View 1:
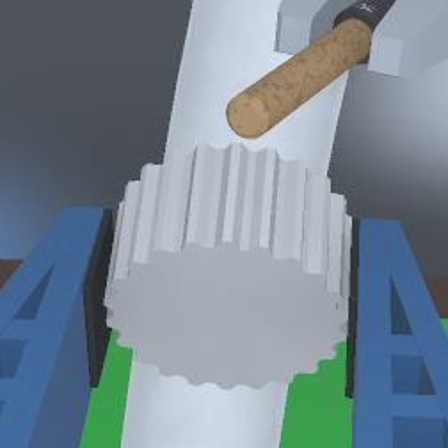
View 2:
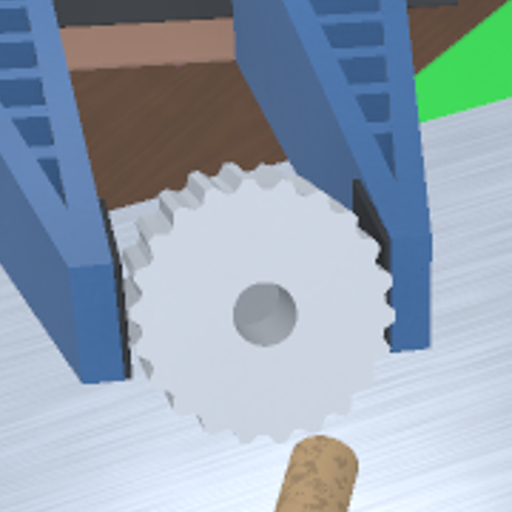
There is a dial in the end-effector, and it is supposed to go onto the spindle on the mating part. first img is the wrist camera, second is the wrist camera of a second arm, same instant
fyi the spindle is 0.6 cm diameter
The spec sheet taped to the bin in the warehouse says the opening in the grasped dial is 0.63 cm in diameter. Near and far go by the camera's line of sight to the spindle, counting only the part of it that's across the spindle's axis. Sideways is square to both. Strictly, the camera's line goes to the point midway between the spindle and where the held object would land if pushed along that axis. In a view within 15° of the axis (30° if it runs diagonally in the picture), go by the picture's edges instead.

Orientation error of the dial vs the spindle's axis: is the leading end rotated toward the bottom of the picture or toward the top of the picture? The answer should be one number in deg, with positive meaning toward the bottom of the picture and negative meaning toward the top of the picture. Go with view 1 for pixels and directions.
-32
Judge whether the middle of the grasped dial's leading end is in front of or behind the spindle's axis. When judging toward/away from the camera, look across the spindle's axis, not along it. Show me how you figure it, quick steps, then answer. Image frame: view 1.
View 1: leading end at (235, 223), spindle at (244, 119)
View 2: leading end at (265, 314), spindle at (326, 456)
Let g be the gap along the axis, d the offset away from view 1's camera, and s the offset downward in view 1
s ≈ 9.0 mm
In view 1 it looks 7.6 mm out along the axis: 0.53 g + 0.84 d - 0.04 s = 7.6
In view 2 it looks 11.6 mm out along the axis: 0.65 g - 0.41 d - 0.64 s = 11.6
Solving: g = 23.4 mm, d = -5.3 mm
Answer: in front
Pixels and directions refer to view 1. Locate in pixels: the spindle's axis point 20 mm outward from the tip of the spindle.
(169, 173)
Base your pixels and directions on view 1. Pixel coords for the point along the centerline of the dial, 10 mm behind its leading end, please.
(229, 293)
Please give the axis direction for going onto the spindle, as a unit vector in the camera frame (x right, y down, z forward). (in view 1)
[0.39, -0.42, 0.82]
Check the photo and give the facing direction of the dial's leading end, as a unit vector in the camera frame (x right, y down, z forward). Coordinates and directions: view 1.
[0.04, -0.79, 0.61]
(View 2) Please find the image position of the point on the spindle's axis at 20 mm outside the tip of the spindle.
(363, 323)
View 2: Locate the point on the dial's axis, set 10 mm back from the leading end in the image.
(250, 296)
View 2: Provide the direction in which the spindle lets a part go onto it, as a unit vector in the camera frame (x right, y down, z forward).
[-0.10, 0.69, -0.71]
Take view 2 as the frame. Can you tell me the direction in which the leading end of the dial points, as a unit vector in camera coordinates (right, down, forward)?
[0.28, 0.34, -0.90]
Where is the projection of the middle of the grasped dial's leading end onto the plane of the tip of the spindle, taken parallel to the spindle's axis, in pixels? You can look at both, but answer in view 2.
(212, 466)
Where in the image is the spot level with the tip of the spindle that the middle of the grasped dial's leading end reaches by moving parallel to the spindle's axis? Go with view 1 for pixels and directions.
(318, 153)
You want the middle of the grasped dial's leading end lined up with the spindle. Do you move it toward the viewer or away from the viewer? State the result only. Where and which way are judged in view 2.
toward
